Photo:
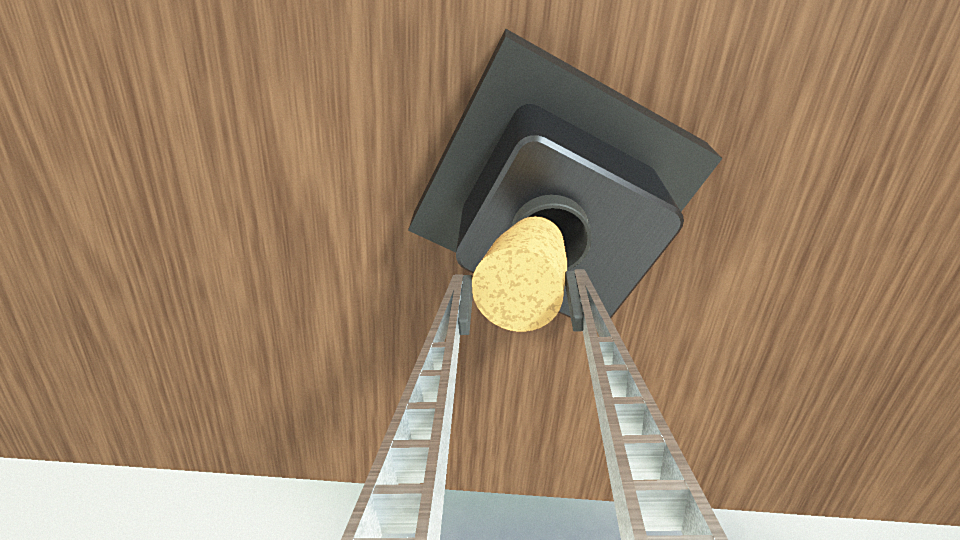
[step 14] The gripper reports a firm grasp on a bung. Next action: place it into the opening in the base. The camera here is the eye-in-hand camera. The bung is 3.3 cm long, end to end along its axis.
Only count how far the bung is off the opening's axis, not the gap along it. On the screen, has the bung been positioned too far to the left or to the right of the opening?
It has been positioned too far to the left.
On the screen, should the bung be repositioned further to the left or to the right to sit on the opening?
It should be repositioned further to the right.
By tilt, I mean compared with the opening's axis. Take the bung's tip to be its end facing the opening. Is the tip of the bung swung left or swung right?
It's swung right.
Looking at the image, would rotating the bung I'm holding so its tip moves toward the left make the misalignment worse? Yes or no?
No
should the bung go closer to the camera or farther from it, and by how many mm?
farther from the camera, 5 mm
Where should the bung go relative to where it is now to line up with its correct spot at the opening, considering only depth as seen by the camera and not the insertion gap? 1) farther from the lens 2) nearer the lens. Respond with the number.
1
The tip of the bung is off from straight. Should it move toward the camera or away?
toward
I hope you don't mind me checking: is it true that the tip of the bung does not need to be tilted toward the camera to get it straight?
No
